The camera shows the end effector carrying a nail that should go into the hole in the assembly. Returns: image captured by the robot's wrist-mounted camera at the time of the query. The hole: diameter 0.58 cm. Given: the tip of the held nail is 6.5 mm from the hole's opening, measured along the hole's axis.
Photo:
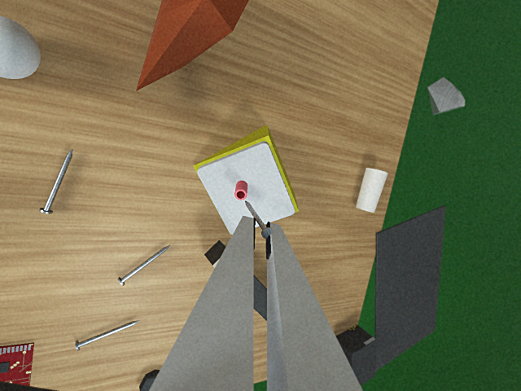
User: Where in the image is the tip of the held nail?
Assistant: (245, 201)
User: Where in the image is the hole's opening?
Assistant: (240, 194)
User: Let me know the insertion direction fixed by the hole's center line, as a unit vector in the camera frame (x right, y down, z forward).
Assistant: [0.00, -0.45, 0.89]
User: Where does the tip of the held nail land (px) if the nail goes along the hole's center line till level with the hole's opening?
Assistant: (245, 196)
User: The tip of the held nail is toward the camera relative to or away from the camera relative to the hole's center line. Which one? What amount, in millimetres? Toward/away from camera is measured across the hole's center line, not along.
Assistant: Away, 0.8 mm
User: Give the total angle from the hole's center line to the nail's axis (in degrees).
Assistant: 20 degrees
